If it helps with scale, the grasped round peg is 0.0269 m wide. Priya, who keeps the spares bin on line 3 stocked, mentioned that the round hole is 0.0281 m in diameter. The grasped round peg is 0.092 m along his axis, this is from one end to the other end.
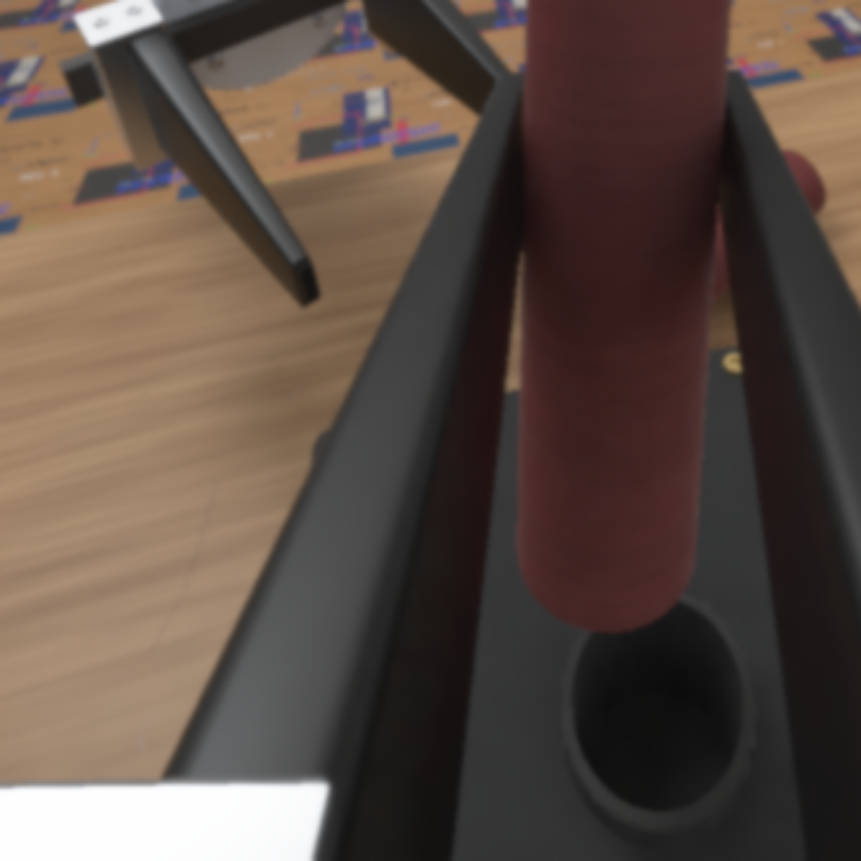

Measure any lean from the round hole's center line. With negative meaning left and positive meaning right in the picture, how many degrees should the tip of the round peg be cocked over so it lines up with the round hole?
3°

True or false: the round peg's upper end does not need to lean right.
true

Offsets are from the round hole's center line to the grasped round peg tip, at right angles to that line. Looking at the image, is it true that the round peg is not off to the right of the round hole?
Yes

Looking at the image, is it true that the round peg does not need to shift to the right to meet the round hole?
No

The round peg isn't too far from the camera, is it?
Yes, it is.

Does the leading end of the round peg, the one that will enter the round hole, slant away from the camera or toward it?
toward
